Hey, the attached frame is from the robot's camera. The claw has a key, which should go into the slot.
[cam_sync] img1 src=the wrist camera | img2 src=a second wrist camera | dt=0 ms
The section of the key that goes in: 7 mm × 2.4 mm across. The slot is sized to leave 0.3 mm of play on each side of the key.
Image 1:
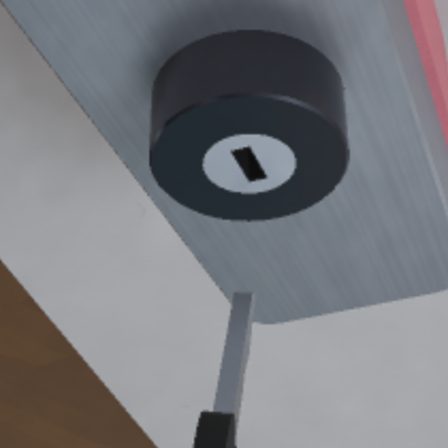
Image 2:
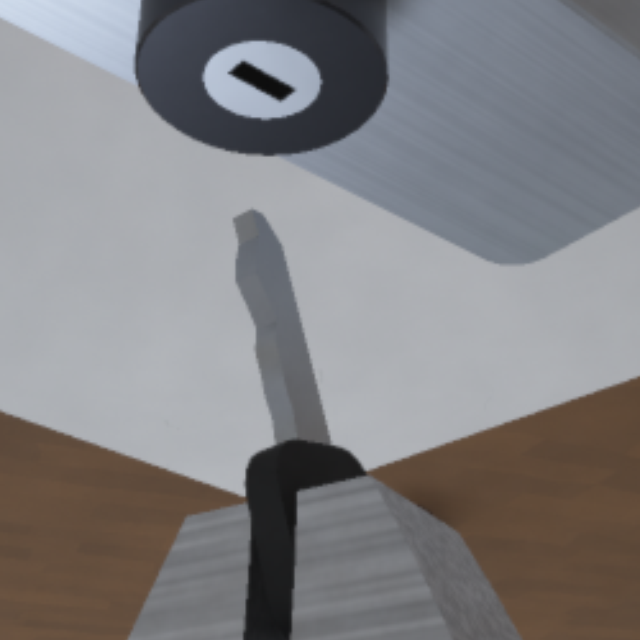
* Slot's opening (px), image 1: (249, 164)
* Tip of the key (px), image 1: (246, 296)
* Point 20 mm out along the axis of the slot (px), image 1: (252, 285)
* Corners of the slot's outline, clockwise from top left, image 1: (230, 150), (249, 145), (268, 177), (249, 182)
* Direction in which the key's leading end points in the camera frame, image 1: [0.10, -0.70, 0.71]
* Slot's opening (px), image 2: (262, 81)
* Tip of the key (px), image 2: (248, 216)
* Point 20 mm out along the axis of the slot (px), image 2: (256, 231)
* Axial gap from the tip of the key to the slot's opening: 20.0 mm
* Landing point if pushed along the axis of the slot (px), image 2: (255, 64)
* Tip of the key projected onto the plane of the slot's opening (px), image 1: (244, 176)
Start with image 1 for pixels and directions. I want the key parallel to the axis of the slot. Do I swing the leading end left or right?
Left
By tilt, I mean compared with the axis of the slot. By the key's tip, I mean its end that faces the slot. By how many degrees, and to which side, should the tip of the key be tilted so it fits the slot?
7° to the left
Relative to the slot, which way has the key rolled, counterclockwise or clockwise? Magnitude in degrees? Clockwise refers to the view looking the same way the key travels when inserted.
Clockwise, 19 deg
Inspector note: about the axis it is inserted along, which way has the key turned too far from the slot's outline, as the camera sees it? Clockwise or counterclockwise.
clockwise
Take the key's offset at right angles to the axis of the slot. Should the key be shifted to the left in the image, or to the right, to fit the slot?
It should be shifted to the right.
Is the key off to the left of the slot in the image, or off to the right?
It's off to the left.
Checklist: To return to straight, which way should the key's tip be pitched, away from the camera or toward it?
The tip should be pitched 15° toward the camera.
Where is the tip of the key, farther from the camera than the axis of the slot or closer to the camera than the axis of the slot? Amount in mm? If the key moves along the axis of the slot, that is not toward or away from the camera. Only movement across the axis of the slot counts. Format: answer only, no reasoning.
Farther, 2.7 mm
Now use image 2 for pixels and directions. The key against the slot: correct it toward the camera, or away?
away
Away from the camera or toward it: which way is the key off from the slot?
toward
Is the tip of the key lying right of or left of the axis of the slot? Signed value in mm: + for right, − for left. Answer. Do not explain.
-0.9
